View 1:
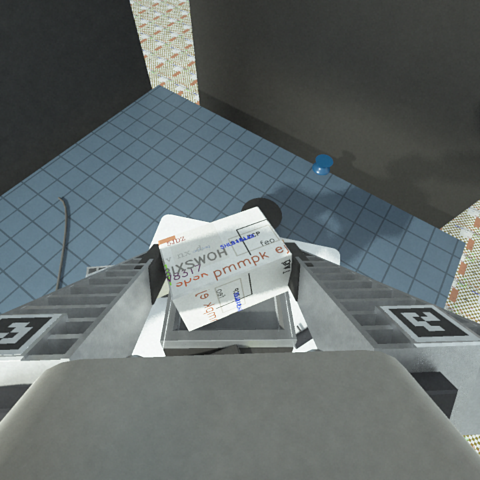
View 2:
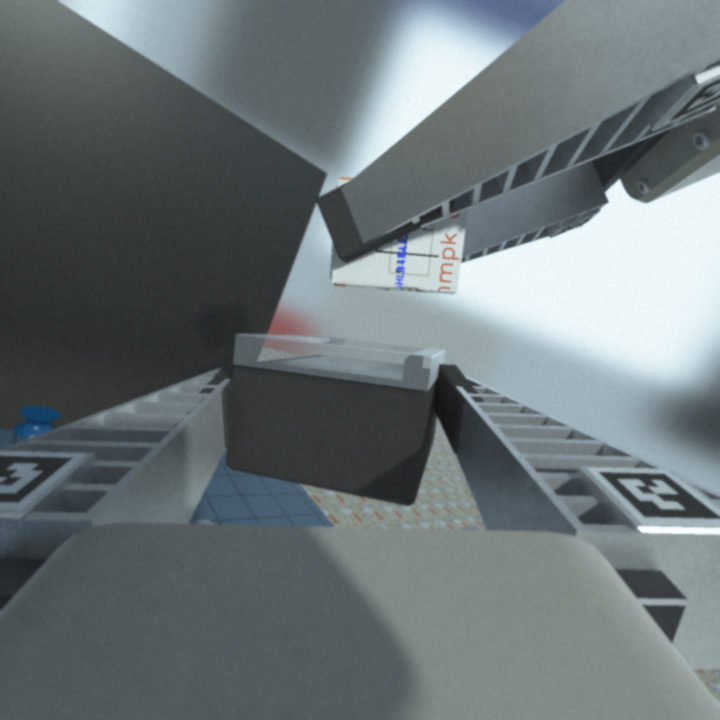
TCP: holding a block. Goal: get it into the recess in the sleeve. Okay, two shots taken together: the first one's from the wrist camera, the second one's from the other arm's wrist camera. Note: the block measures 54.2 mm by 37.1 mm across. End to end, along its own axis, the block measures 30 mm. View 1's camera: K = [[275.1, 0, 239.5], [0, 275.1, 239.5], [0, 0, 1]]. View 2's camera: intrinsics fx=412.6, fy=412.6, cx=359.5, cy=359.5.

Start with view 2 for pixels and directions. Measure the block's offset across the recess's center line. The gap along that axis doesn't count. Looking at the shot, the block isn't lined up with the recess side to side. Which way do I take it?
Left
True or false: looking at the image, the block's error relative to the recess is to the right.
True
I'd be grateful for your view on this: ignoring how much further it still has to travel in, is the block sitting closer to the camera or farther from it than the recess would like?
closer
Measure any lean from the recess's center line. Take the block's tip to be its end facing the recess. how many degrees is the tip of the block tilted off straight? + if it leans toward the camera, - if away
-8°
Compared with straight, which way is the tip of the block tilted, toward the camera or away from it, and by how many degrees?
Away from the camera, 8°
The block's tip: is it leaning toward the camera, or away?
away
